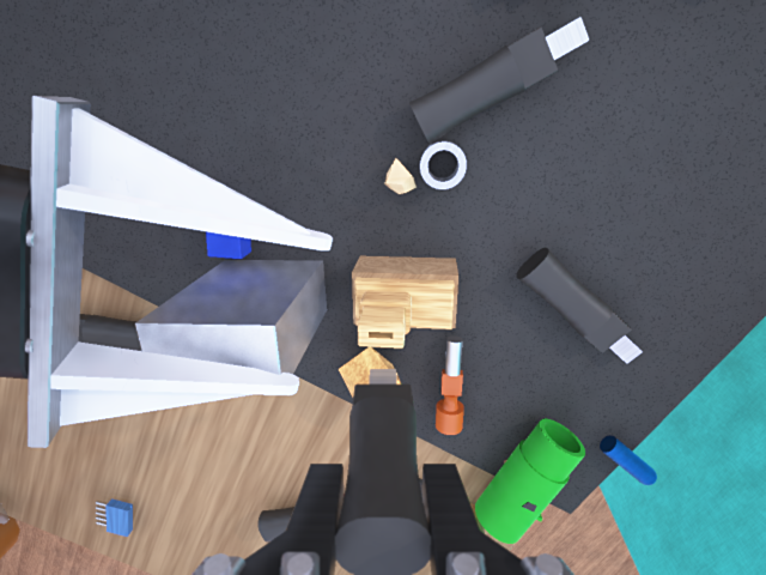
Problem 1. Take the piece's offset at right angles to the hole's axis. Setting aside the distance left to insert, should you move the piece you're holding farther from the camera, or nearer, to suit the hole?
Nearer

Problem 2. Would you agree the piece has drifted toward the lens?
No

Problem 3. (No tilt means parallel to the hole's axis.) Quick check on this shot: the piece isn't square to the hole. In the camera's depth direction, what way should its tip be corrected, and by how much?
Toward the camera, 4.4°

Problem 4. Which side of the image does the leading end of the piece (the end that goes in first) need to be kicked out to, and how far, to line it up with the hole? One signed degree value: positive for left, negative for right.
-4.9°

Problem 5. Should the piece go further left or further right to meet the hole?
left
